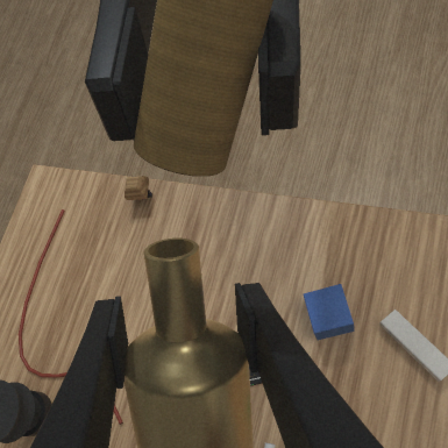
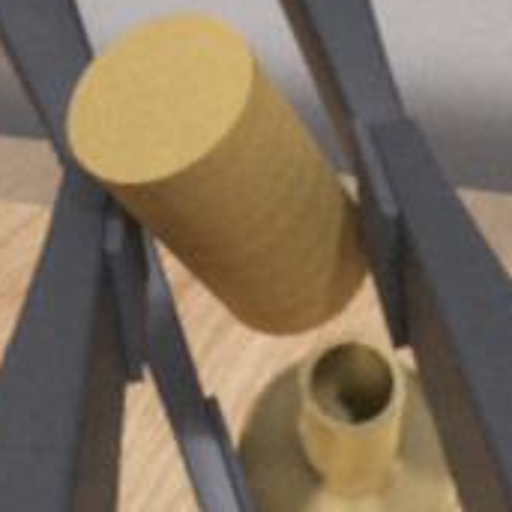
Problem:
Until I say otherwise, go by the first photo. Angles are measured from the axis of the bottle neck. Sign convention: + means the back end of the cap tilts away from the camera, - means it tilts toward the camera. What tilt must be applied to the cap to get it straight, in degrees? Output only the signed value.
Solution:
+9

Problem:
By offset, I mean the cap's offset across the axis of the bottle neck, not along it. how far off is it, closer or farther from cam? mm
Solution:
closer, 6.7 mm

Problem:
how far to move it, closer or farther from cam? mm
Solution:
farther, 6.7 mm

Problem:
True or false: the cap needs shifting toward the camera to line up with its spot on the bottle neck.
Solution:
False

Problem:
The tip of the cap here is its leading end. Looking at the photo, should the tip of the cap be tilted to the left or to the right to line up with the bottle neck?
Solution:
To the right.

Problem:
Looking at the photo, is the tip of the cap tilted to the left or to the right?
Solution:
To the left.

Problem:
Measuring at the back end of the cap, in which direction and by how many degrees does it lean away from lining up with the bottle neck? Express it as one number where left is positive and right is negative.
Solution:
-18°

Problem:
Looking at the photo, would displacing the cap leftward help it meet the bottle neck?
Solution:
Yes

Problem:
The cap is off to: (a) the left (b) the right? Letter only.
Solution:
b
